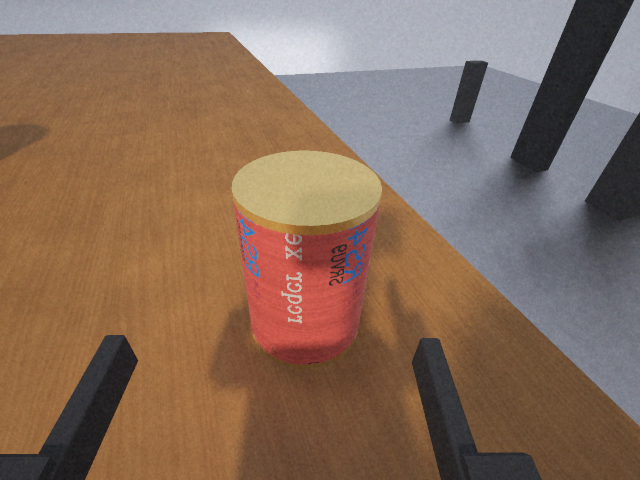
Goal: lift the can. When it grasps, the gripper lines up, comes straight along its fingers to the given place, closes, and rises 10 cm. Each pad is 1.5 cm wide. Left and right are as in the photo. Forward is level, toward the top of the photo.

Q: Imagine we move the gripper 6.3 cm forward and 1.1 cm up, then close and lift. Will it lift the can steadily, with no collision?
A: No.

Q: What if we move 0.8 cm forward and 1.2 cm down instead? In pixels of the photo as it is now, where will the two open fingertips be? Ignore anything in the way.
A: [152, 347] and [403, 349]

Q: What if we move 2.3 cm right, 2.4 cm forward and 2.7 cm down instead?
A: [228, 335] and [441, 337]

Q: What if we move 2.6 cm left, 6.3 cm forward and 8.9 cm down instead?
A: [177, 340] and [324, 341]

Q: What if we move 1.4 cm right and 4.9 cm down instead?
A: [202, 415] and [422, 415]

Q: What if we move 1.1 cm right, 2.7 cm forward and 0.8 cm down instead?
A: [194, 302] and [422, 305]

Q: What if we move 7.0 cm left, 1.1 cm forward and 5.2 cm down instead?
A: [21, 389] and [233, 389]

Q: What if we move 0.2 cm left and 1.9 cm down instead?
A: [143, 377] and [398, 378]
